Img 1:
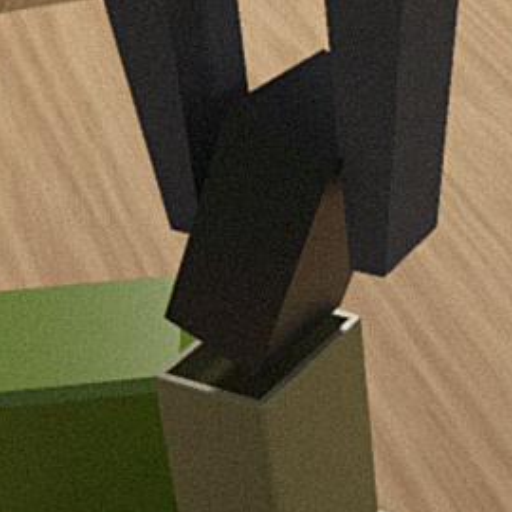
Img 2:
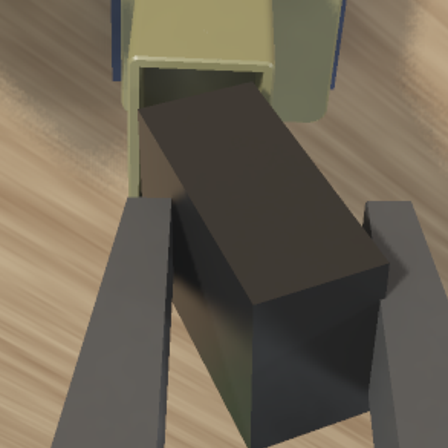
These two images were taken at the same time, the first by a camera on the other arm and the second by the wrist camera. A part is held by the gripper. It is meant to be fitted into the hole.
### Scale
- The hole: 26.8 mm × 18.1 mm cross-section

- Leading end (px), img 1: [255, 311]
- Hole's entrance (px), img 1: [259, 344]
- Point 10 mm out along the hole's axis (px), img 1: [252, 291]
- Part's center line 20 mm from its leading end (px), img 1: [289, 214]
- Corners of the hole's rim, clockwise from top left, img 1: [164, 373], [260, 294], [350, 317], [259, 400]
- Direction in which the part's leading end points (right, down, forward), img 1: [-0.36, 0.69, 0.63]
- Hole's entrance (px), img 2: [198, 138]
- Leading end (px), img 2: [197, 167]
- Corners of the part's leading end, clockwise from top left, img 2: [137, 109], [252, 81], [250, 218], [144, 248]
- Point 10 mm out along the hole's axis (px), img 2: [196, 185]
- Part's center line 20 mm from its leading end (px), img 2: [251, 254]
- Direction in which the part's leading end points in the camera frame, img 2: [-0.39, -0.53, 0.76]
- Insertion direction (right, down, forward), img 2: [0.00, -0.63, 0.78]
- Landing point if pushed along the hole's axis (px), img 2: [198, 138]
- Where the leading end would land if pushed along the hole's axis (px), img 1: [259, 344]
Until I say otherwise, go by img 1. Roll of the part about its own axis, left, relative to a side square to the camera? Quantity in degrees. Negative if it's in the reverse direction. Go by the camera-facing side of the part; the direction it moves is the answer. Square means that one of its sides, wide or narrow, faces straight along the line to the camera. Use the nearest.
21
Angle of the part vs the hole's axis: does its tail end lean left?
No
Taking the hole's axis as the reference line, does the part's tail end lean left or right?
Right
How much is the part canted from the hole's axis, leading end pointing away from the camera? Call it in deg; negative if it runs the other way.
11
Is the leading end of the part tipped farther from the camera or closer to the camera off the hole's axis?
Farther
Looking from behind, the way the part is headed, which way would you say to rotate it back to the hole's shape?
Clockwise.
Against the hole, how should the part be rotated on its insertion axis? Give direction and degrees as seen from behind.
Clockwise 2°
